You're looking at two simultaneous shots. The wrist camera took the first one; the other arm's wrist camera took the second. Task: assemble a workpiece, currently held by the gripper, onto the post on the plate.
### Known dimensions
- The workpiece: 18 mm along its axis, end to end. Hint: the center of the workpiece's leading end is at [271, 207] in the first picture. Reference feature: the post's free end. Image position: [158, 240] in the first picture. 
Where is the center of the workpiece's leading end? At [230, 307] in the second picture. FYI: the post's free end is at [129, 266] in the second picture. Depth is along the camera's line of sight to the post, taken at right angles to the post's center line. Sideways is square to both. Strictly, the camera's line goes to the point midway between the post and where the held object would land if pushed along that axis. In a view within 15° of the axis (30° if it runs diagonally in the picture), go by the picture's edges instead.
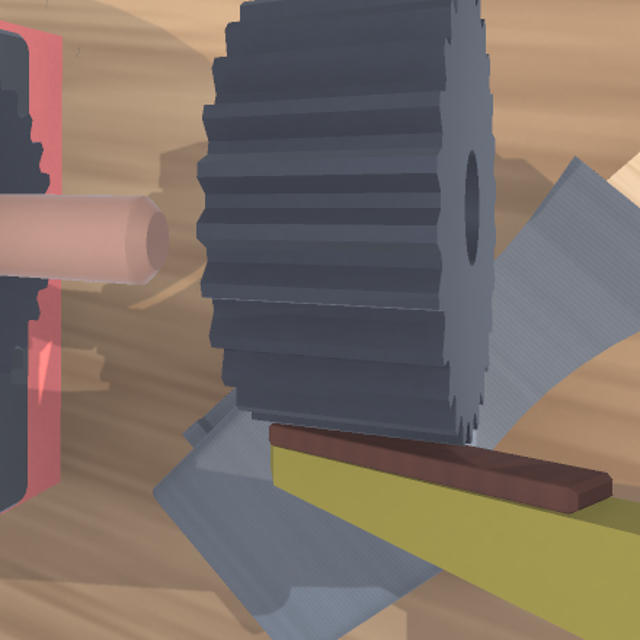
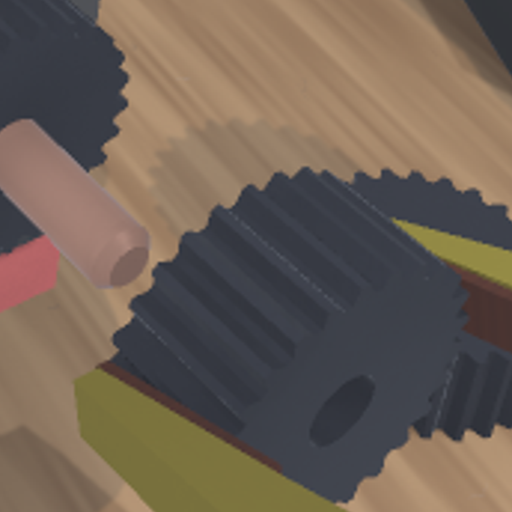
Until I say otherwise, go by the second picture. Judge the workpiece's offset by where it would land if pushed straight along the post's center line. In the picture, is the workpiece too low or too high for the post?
It's too high in the picture.

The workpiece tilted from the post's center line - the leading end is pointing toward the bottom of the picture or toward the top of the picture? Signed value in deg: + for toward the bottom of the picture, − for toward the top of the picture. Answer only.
+1.1
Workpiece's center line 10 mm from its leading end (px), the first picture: [377, 207]
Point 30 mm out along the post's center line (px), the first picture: [457, 252]
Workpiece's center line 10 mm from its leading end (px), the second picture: [290, 363]
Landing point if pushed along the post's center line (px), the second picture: [156, 236]
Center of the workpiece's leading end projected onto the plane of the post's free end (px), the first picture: [146, 205]

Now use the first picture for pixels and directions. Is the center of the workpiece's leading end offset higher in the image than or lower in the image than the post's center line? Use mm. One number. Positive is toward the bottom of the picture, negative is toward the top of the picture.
-4

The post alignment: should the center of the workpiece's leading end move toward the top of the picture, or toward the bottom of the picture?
Down

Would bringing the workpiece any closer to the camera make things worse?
Yes

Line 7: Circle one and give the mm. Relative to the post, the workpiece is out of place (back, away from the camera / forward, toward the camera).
Forward, toward the camera, 4 mm

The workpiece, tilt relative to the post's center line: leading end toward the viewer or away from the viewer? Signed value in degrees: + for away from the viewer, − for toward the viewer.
+0.4
